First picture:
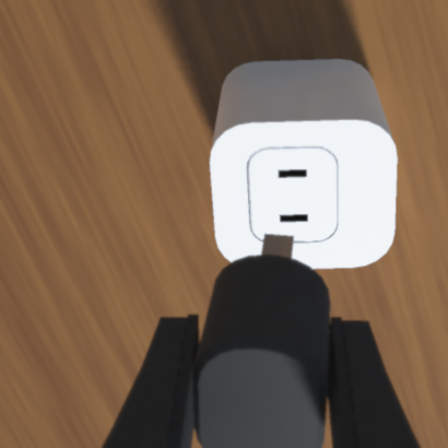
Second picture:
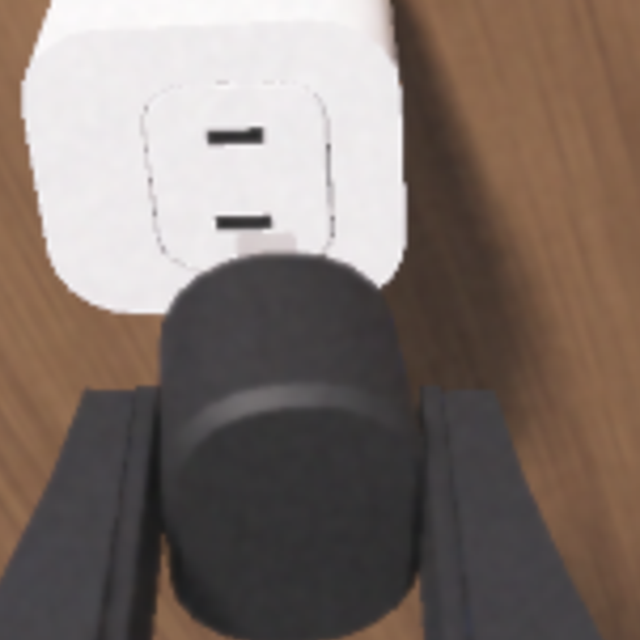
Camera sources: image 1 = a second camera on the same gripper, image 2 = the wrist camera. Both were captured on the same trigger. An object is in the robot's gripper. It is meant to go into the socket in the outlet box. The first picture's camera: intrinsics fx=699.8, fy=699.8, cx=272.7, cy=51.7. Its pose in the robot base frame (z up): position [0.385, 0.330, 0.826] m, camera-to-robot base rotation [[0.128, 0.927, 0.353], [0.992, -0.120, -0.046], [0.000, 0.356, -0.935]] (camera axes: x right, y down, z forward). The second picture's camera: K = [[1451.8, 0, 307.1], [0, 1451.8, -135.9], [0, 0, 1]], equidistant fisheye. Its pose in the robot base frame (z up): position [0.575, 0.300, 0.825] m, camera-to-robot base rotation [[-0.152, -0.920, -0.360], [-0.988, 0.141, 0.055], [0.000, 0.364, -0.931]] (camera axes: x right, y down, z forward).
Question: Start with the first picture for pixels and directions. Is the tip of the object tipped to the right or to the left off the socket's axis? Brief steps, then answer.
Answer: Tip at (278, 260)
30 mm back along its center line: (263, 374)
If it were straight, that would be at (279, 368)
The difference has a component of 16.5 px to the left
At about 5.7 px/mm, that's 16.5 / 5.7 = 2.9 mm
Its tail end leans asin(2.9 / 30) = 6° that way, so its tip points to the right
Answer: Right
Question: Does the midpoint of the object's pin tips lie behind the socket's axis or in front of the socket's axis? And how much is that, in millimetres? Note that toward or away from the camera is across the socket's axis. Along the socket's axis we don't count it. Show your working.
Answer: The first picture: tip at (278, 260), socket at (293, 196)
The second picture: tip at (265, 286), socket at (239, 180)
Let g be the gap along the axis, d the offset away from the first picture's camera, and s the offset to the right in the first picture
s ≈ -3.8 mm
In the first picture it looks 13.3 mm out along the axis: 0.54 g + 0.84 d + 0.02 s = 13.3
In the second picture it looks 11.2 mm out along the axis: 0.56 g - 0.82 d + 0.11 s = 11.2
Solving: g = 22.7 mm, d = 1.3 mm
Answer: Behind, 1.3 mm
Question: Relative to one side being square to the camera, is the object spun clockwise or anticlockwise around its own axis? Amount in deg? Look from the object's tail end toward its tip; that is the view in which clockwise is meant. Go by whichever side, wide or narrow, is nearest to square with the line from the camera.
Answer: Anticlockwise, 5°
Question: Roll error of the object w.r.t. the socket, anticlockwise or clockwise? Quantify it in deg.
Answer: Clockwise, 3°
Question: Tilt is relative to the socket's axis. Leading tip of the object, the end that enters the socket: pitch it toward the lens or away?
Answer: Away
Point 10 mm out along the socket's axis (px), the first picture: (294, 219)
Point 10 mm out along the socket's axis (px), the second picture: (236, 228)
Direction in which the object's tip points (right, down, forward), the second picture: [-0.09, -0.31, 0.95]
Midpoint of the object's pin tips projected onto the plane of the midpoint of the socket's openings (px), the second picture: (270, 170)
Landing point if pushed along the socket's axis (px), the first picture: (277, 201)
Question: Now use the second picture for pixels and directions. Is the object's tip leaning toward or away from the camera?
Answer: It's leaning away from the camera.
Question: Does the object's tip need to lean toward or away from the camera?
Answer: It needs to lean toward the camera.
